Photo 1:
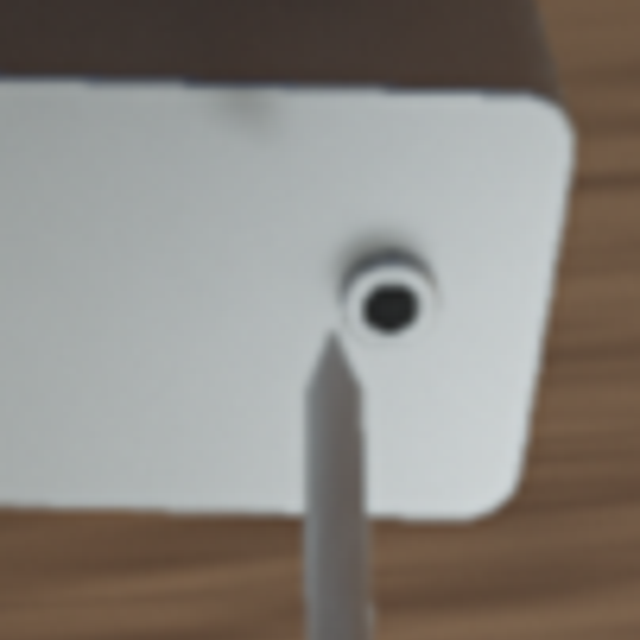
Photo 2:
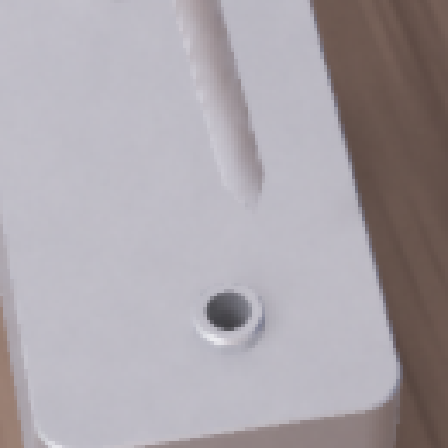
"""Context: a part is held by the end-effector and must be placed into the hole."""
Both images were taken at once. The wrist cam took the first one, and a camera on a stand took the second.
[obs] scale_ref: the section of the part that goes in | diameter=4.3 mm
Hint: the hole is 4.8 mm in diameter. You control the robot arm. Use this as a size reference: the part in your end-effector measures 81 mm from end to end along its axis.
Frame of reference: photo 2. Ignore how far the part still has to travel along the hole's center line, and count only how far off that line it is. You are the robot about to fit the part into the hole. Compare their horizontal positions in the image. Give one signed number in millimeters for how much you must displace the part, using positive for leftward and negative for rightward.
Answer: +2.3 mm
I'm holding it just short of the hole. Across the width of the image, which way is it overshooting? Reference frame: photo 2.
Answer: To the right.
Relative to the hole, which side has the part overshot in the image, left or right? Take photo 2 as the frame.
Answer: Right
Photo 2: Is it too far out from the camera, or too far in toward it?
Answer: Too far out from the camera, 5.8 mm.
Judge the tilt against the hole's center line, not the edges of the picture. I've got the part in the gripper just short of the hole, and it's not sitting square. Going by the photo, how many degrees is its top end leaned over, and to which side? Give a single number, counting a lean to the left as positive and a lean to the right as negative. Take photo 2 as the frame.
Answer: 10°
